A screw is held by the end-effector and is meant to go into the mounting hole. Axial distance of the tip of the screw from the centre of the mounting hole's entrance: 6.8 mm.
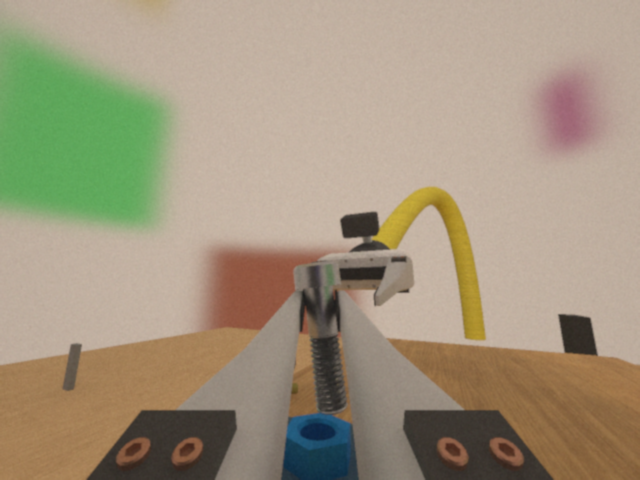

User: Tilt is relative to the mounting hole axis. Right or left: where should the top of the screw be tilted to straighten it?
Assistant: right
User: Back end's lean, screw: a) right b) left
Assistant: b
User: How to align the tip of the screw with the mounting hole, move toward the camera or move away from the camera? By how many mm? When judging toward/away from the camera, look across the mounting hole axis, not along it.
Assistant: Toward, 5.0 mm
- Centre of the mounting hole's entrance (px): [317, 428]
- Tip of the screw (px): [332, 407]
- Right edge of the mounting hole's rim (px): [335, 428]
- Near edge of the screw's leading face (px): [332, 414]
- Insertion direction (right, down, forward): [-0.01, 0.98, -0.19]
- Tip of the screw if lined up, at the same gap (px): [317, 412]
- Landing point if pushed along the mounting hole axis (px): [332, 423]
